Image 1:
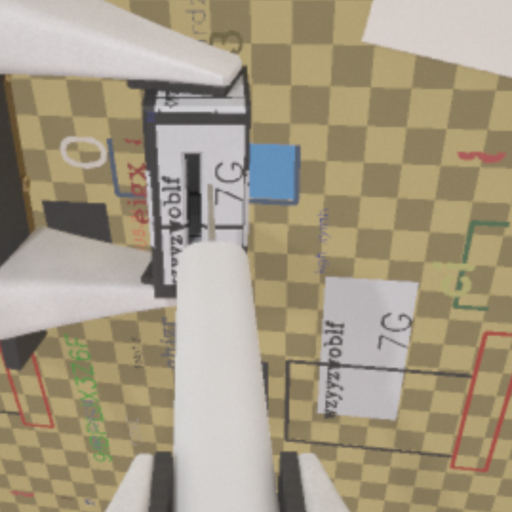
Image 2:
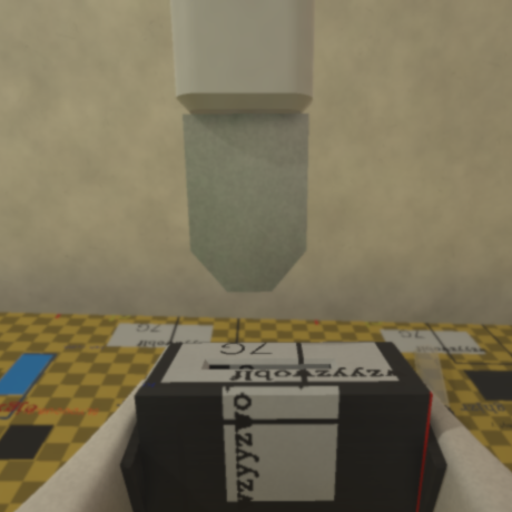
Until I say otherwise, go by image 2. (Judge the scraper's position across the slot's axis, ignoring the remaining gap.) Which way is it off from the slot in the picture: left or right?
Left
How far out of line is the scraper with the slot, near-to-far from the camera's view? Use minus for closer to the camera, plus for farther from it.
+4 mm
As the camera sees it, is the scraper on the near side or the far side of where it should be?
the far side
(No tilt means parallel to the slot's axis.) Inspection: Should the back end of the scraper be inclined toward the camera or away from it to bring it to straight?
The back end should be inclined 2° toward the camera.
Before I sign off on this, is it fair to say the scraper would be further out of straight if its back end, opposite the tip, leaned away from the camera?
Yes
